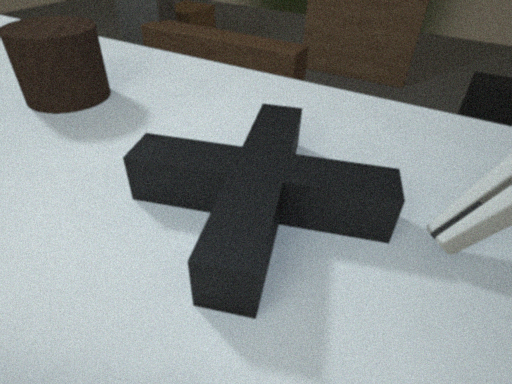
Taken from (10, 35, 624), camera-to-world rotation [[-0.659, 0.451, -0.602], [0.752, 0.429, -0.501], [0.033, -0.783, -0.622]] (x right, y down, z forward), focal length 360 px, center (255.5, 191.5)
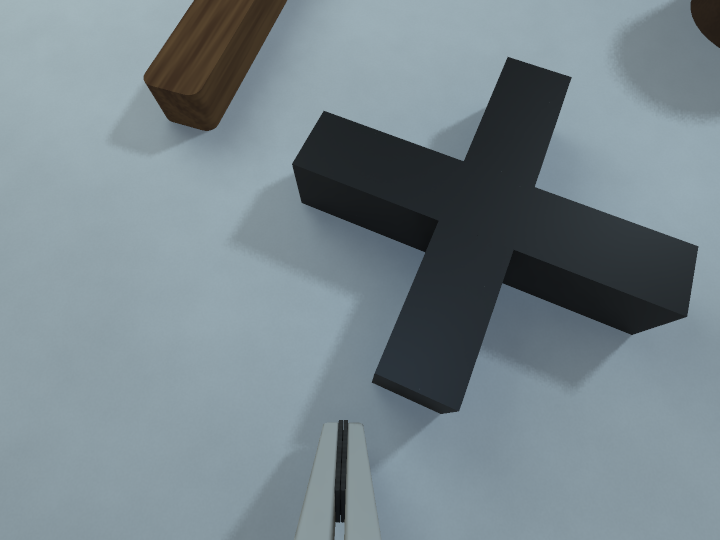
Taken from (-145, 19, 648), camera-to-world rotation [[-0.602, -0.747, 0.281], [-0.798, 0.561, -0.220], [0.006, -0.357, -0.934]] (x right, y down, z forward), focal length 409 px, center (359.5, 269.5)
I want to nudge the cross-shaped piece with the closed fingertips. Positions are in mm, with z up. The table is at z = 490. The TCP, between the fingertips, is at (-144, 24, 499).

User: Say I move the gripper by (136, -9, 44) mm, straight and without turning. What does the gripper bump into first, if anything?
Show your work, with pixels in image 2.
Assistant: Path of the gripper's tip: (343, 435) to (122, 72)
Height above the table: 9 mm to 52 mm
Nothing is in the way.
Answer: Nothing
